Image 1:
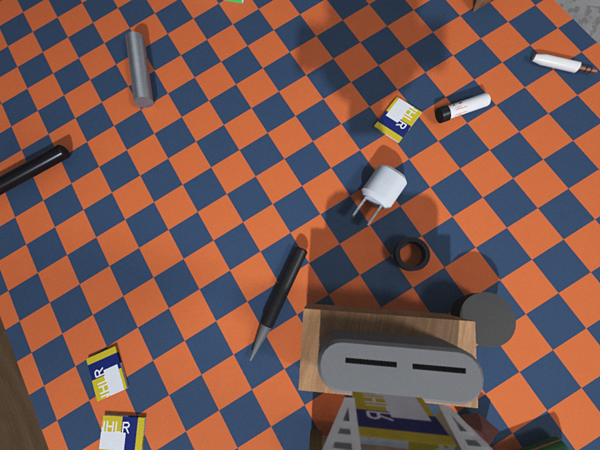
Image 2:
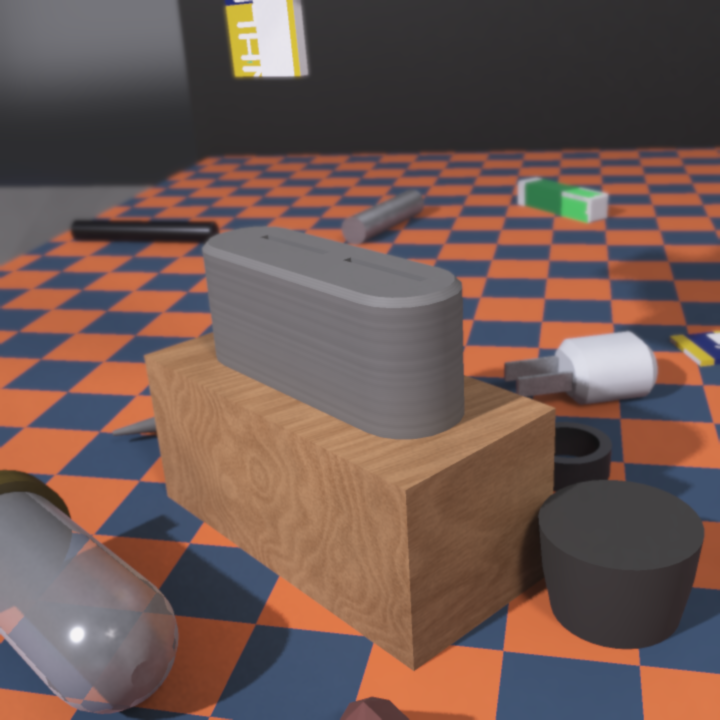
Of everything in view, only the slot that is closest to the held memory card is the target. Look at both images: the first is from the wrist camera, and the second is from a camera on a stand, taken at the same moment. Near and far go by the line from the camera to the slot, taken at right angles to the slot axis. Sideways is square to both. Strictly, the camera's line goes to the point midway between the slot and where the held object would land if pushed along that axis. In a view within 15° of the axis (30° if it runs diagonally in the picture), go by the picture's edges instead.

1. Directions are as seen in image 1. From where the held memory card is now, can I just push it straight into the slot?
No. Shift the held memory card 1 mm right and 2 mm closer to the camera. Then push it straight in.
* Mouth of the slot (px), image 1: [370, 362]
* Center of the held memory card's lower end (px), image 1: [386, 397]
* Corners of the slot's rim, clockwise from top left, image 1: [345, 357], [396, 362], [396, 367], [345, 362]
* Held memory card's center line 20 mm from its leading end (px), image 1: [397, 423]
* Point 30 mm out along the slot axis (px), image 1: [382, 382]
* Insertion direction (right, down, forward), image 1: [0.08, 0.18, 0.98]
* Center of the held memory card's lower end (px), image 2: [270, 76]
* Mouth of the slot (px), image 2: [293, 244]
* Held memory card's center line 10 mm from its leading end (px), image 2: [264, 28]
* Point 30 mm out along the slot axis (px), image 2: [282, 116]
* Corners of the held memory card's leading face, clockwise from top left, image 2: [235, 77], [242, 76], [308, 75], [300, 76]
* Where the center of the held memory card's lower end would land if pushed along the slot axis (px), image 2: [286, 246]
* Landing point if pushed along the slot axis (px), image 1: [370, 367]
